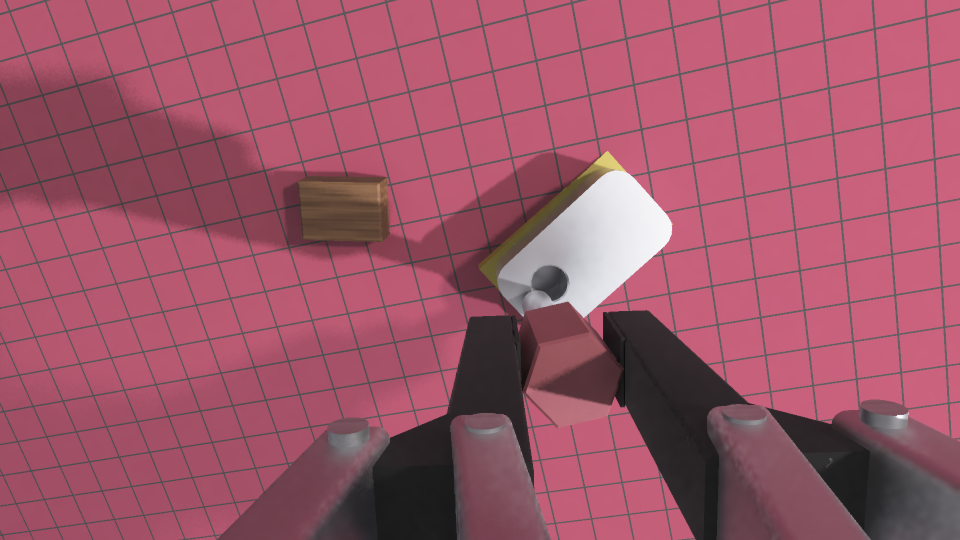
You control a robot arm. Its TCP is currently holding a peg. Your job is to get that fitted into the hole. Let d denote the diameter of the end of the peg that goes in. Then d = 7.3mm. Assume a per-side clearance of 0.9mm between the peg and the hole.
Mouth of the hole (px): (549, 283)
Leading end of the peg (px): (536, 304)
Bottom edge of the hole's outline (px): (549, 301)
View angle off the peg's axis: 14°
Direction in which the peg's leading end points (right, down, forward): [-0.02, -0.17, 0.99]
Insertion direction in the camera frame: [0.00, -0.18, 0.98]
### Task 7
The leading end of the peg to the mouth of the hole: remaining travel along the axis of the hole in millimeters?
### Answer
Unclear when looking along the axis: about 0 to 17 mm. A look from the side would settle it.
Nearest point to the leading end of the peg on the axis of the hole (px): (550, 285)
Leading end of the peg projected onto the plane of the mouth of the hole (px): (535, 302)
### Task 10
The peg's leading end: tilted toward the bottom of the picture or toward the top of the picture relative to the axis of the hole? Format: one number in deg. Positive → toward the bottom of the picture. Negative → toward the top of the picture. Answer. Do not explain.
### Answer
1
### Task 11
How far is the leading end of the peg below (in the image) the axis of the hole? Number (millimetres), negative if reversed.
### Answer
4.8
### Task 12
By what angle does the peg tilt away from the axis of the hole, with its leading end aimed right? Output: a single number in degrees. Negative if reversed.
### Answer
-1
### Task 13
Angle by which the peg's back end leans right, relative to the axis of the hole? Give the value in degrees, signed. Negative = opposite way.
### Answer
1
